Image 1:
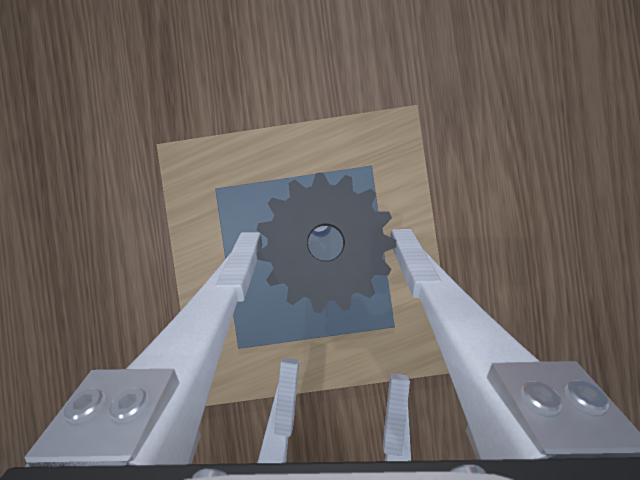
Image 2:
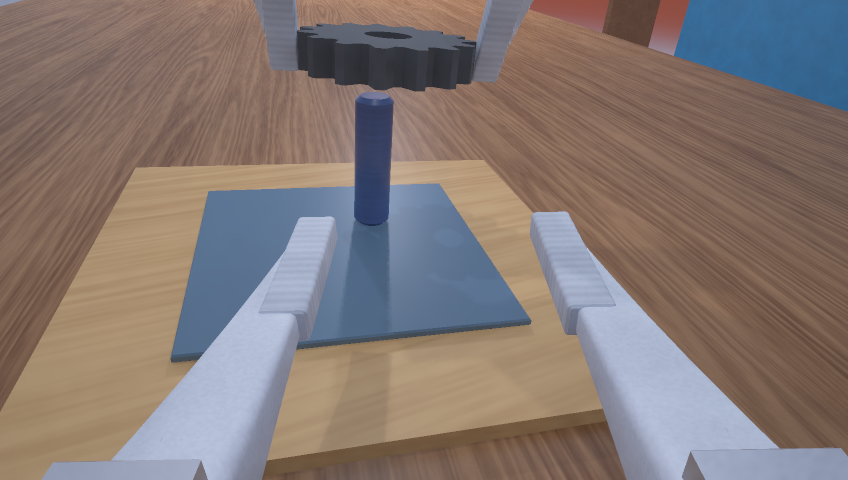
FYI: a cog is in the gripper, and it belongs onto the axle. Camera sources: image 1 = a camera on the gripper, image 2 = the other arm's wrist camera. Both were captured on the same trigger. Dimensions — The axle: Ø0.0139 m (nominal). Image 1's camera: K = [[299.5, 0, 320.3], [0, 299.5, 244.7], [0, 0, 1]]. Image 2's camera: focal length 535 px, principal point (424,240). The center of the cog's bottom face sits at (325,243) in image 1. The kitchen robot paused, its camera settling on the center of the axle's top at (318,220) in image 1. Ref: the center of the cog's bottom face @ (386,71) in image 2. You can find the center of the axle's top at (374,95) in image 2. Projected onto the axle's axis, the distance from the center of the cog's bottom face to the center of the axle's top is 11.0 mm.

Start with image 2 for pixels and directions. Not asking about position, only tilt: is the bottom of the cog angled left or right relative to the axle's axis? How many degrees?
left, 1°
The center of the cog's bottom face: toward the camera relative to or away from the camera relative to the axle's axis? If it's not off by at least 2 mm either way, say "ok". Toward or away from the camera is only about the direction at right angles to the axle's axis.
toward
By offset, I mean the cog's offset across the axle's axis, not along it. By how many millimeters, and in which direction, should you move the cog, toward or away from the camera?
11 mm away from the camera
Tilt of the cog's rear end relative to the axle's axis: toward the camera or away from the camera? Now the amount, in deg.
away, 1°
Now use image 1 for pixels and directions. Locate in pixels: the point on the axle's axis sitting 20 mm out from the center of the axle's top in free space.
(317,216)
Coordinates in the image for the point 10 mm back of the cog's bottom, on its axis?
(325,242)
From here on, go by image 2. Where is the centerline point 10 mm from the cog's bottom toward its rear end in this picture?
(388,39)
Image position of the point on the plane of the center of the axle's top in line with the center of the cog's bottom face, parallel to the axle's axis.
(385,104)
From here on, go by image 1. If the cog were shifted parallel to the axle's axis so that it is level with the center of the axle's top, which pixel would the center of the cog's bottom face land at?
(325,243)
